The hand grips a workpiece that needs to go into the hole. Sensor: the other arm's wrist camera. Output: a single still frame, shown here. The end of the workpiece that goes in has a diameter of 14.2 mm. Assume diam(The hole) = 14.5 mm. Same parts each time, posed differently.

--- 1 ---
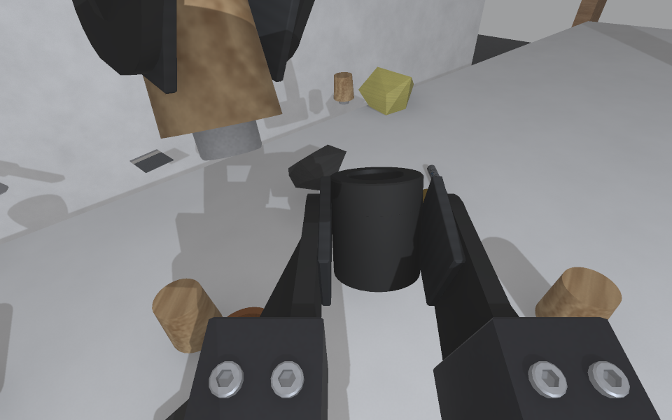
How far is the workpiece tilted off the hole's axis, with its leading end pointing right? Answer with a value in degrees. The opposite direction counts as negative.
8
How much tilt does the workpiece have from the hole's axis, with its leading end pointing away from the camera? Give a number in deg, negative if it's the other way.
2
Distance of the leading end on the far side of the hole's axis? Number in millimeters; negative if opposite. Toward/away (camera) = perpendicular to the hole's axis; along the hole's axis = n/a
-0.6
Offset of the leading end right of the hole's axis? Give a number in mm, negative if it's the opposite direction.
-34.3
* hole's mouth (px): (375, 174)
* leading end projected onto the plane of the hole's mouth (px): (237, 183)
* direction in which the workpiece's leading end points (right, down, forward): [0.18, 0.93, 0.33]

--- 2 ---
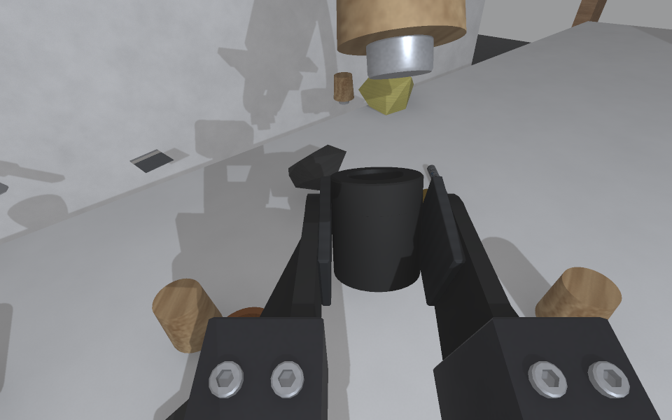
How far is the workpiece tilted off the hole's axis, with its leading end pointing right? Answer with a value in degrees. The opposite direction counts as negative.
2
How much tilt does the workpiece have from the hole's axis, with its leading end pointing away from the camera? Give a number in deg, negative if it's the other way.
1
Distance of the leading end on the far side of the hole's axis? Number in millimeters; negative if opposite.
-2.5
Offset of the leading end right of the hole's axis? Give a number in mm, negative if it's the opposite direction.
5.6
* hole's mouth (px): (375, 174)
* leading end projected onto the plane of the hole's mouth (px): (398, 175)
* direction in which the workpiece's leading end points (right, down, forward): [0.09, 0.95, 0.29]

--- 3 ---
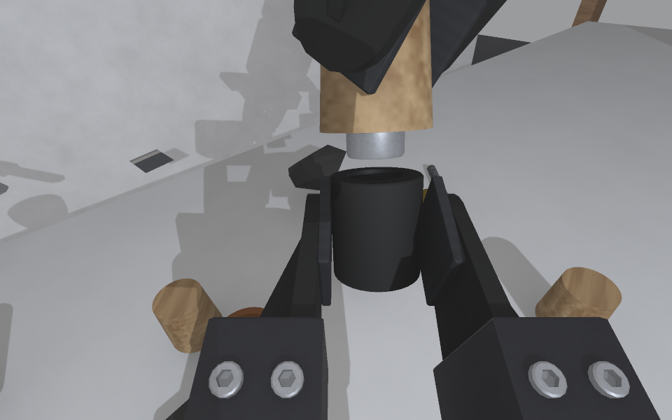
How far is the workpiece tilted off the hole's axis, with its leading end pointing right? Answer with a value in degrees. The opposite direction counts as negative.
0
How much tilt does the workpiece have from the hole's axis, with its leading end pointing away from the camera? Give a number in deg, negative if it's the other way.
0
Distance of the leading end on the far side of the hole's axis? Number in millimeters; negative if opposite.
0.0
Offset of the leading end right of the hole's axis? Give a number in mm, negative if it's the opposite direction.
0.0
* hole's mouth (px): (375, 174)
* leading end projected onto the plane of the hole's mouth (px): (375, 174)
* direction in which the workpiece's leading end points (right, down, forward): [0.05, 0.96, 0.29]

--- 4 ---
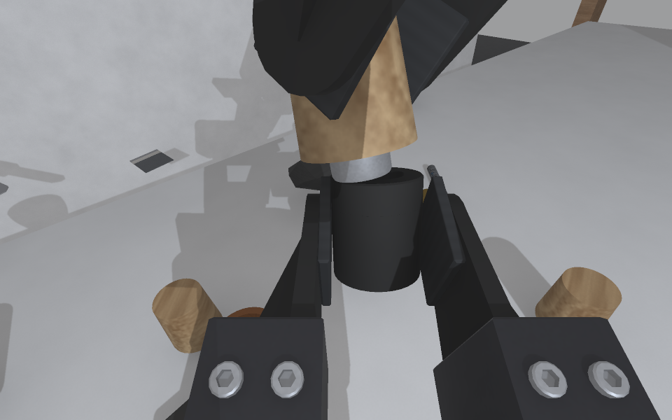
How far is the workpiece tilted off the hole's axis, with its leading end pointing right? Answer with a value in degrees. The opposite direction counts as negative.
8
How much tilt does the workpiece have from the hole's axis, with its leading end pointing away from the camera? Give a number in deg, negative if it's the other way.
5
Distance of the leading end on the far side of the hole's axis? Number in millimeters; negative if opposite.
-5.1
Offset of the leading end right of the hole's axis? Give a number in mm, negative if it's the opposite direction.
-3.2
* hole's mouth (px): (375, 174)
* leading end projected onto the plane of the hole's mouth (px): (362, 178)
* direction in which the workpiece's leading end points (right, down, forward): [0.19, 0.92, 0.35]

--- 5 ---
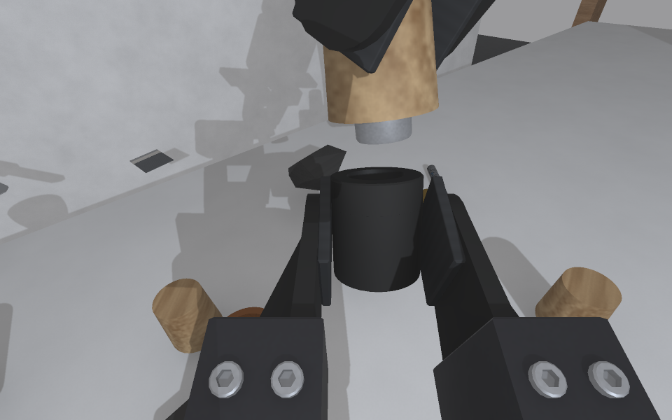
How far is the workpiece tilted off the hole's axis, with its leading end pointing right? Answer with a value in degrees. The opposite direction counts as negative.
4
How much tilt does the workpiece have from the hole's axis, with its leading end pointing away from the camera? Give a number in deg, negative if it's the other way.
8
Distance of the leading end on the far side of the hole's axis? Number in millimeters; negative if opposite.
4.3
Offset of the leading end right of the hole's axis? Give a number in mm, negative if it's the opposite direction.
2.2
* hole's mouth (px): (375, 174)
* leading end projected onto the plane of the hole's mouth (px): (383, 171)
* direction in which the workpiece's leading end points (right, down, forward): [0.14, 0.90, 0.41]

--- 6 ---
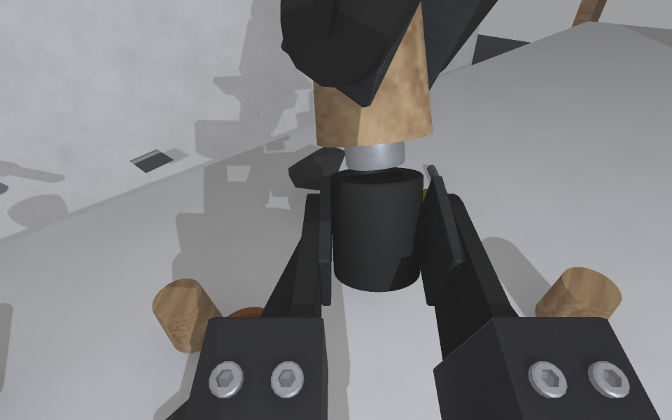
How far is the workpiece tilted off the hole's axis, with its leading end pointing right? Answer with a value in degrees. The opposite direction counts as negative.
4
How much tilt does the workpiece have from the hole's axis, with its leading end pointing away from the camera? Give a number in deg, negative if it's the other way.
2
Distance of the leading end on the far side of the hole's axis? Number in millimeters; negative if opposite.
-2.4
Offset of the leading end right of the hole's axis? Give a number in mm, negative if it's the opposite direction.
0.0
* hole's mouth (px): (375, 174)
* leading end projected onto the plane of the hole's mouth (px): (375, 176)
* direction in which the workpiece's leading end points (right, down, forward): [0.11, 0.94, 0.31]

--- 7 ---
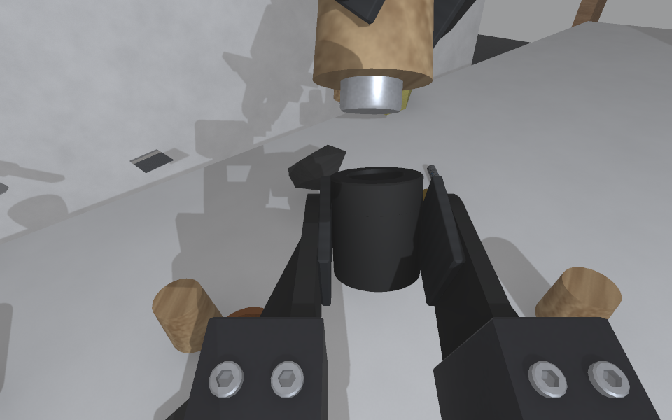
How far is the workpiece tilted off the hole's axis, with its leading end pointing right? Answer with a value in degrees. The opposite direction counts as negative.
-3
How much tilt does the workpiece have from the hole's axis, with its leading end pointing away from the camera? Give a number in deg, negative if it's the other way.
-5
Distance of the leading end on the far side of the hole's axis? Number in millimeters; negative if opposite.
-2.0
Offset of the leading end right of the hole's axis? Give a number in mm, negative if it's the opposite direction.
-1.1
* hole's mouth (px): (375, 174)
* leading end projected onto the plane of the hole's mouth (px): (371, 175)
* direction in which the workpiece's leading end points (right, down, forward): [-0.02, 0.98, 0.21]
